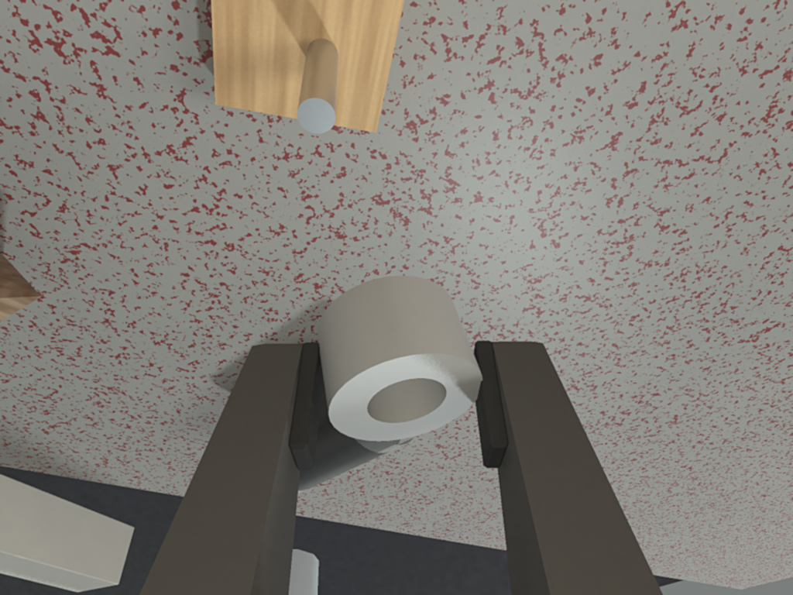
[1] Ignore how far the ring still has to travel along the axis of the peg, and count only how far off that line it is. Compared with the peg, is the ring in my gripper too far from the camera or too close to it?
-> It's too far from the camera.
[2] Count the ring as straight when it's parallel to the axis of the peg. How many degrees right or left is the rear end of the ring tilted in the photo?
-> 9° right.
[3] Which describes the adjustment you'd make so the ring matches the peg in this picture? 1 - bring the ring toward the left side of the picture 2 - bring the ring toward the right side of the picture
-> 1
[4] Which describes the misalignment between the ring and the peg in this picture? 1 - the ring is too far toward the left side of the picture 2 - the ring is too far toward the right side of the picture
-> 2
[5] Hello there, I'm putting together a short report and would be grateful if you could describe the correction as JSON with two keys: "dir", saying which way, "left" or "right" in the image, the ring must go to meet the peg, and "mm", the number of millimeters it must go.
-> {"dir": "left", "mm": 12}
